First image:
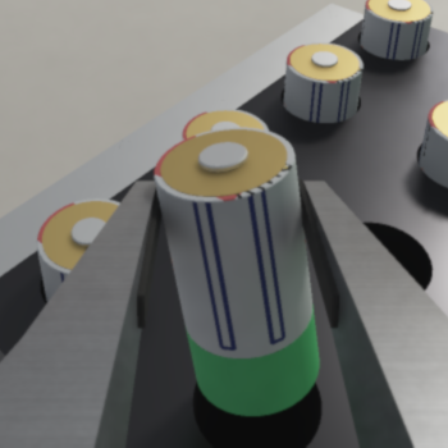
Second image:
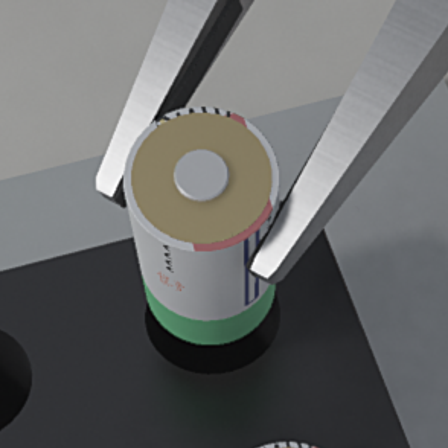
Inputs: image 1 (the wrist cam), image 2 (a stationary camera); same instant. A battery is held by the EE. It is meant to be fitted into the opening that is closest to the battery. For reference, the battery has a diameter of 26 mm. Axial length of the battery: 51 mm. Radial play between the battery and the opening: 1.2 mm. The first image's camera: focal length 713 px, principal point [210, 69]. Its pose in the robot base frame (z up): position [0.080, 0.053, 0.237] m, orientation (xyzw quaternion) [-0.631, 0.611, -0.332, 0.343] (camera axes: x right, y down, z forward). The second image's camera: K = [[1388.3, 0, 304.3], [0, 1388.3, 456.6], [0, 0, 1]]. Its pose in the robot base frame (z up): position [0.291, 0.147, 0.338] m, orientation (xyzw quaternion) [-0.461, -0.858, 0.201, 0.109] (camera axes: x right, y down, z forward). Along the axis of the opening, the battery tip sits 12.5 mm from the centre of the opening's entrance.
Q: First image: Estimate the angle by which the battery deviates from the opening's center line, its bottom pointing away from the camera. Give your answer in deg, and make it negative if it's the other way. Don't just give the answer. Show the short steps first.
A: Bottom at [257, 365]
50 mm back along its center line: [223, 160]
If it were straight, that would be at [267, 186]
The difference has a component of 29.2 px away from the camera
At about 3.74 px/mm, that's 29.2 / 3.74 = 7.8 mm
Its tail end leans asin(7.8 / 50) = 9° that way, so its bottom points towards the camera
Answer: -9

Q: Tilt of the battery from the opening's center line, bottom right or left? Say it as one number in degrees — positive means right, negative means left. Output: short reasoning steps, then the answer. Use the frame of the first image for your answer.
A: Bottom at [257, 365]
50 mm back along its center line: [223, 160]
If it were straight, that would be at [267, 186]
The difference has a component of 47.1 px left
At about 5.64 px/mm, that's 47.1 / 5.64 = 8.4 mm
Its tail end leans asin(8.4 / 50) = 10° that way, so its bottom points right
Answer: 10
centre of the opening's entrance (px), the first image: [257, 400]
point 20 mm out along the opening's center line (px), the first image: [260, 343]
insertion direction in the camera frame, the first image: [0.00, 0.84, 0.54]
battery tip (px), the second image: [210, 283]
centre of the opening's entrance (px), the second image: [212, 315]
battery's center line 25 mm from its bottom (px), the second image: [206, 235]
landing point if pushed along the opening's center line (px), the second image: [214, 316]
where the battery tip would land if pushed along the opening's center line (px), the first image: [255, 400]

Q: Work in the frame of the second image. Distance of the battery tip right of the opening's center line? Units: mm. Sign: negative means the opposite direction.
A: 0.2

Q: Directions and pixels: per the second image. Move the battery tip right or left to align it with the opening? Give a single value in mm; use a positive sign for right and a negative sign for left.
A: -0.2
